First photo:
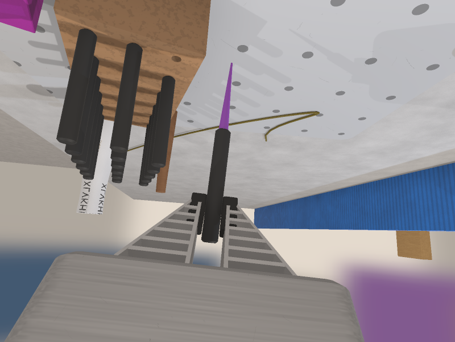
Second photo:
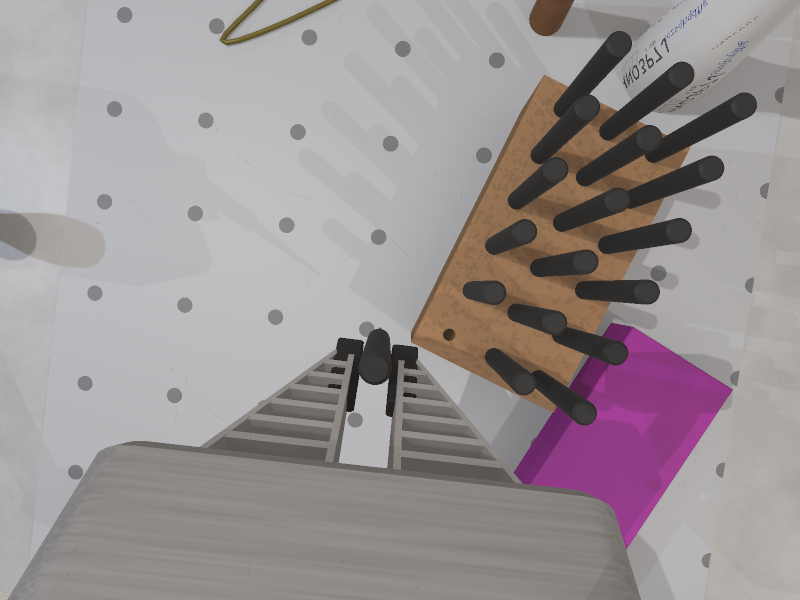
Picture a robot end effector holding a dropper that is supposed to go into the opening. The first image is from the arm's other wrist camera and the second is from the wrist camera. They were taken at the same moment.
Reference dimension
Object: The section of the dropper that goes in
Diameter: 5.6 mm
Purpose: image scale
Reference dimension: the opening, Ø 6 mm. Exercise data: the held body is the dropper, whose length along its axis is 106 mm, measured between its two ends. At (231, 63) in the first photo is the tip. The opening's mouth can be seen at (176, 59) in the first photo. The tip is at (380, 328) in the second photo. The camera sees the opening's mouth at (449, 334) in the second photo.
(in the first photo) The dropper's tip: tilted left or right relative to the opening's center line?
Right
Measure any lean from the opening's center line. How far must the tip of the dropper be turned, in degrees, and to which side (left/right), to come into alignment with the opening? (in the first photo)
3 degrees, left
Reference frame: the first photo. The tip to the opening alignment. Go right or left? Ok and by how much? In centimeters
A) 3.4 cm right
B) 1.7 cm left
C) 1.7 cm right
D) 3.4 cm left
D
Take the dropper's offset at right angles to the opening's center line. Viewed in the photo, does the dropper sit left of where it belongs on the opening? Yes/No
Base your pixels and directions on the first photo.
No
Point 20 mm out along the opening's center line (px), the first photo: (172, 88)
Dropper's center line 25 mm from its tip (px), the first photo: (227, 100)
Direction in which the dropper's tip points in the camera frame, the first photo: [0.11, -0.97, 0.22]
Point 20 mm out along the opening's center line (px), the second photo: (452, 339)
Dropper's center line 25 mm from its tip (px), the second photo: (379, 334)
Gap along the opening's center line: 0.0 cm
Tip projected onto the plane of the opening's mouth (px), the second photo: (380, 328)
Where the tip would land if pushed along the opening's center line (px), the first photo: (231, 62)
